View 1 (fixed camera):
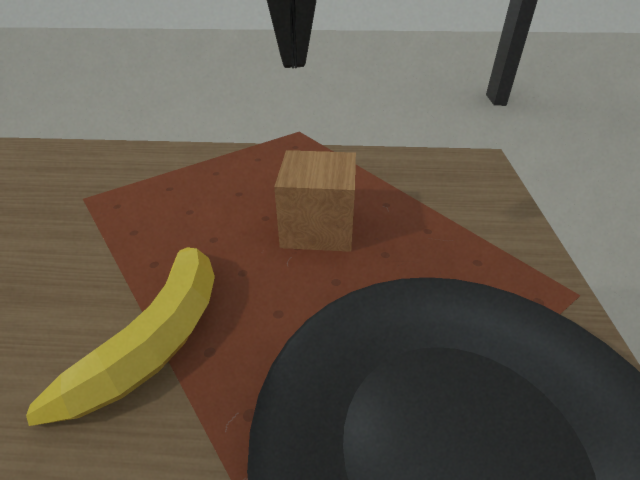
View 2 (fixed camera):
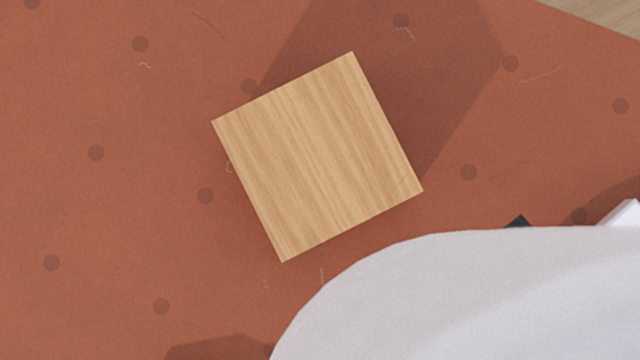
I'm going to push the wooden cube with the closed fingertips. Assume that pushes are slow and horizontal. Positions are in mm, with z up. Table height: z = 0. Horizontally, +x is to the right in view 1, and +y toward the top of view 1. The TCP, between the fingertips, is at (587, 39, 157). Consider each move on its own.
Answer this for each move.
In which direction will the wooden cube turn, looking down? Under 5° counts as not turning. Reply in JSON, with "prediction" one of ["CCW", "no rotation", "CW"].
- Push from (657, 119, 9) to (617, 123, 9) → {"prediction": "CCW"}
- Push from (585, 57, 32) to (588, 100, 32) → {"prediction": "CW"}
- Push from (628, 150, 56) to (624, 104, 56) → {"prediction": "CW"}
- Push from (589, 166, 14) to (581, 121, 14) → {"prediction": "CCW"}
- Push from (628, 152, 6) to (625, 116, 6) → {"prediction": "CW"}
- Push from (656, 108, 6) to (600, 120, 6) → {"prediction": "CCW"}
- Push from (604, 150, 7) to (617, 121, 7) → {"prediction": "CW"}
